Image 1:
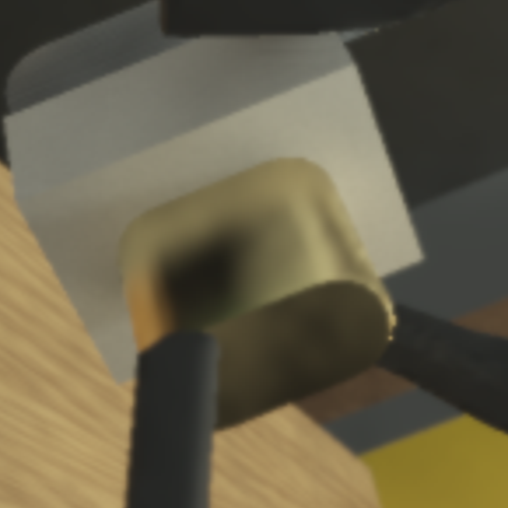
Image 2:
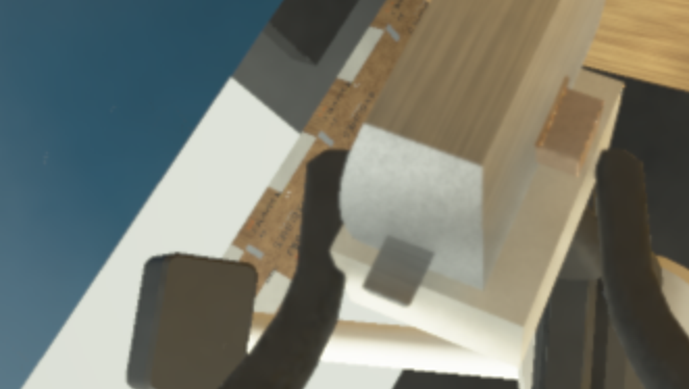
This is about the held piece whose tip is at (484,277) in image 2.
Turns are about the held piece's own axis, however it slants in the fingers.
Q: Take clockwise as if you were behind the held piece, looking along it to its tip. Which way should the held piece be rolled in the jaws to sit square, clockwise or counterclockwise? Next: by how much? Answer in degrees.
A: 23° counterclockwise
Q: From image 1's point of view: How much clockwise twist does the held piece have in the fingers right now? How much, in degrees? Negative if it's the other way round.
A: -23
